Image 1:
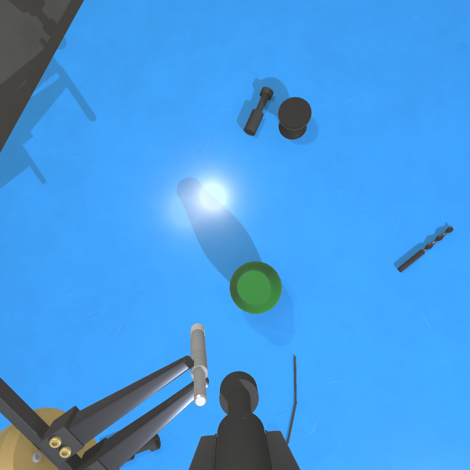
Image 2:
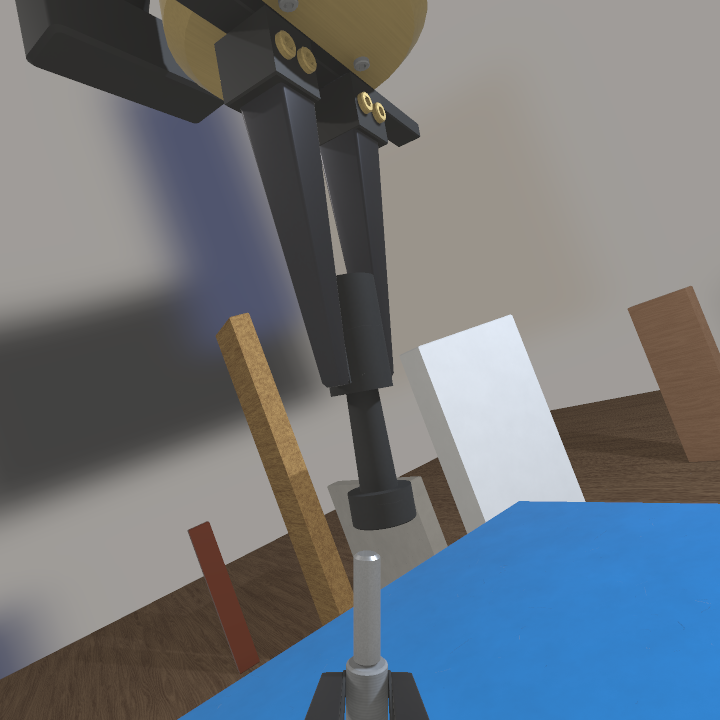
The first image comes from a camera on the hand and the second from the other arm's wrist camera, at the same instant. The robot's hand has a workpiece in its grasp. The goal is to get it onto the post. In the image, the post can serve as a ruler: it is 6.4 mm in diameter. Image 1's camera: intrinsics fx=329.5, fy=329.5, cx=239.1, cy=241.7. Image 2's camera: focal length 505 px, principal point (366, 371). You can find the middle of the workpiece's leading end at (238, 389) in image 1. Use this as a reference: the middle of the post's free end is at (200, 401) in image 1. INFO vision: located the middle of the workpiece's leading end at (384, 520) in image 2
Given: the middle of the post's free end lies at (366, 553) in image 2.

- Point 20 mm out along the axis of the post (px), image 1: (201, 430)
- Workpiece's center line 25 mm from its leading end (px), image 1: (240, 417)
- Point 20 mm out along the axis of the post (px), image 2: (366, 469)
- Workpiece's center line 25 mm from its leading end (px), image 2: (369, 431)
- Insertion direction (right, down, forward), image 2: [0.00, 1.00, -0.06]
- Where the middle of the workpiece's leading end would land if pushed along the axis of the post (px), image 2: (384, 532)
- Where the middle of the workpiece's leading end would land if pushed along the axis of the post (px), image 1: (237, 385)
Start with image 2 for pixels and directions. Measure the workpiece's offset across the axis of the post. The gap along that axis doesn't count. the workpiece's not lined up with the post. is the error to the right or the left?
to the right
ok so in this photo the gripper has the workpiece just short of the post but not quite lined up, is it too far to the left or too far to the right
too far to the right
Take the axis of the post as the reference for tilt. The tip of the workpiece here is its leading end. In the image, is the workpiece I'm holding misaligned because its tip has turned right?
Yes
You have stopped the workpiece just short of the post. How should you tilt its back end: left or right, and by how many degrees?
Right, 10°
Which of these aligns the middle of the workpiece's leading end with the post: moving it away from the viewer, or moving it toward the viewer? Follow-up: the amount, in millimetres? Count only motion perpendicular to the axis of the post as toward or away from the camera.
19.0 mm toward
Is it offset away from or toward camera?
Away
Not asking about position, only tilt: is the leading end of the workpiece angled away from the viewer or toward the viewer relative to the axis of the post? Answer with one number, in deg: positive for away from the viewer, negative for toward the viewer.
+1
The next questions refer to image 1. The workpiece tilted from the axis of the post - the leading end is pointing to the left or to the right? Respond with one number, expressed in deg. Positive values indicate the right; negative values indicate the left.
+6
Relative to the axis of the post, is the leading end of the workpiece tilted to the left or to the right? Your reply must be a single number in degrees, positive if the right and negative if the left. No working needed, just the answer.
+6
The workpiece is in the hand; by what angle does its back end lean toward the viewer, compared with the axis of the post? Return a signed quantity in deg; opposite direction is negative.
+8
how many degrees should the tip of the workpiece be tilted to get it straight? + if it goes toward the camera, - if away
+8°
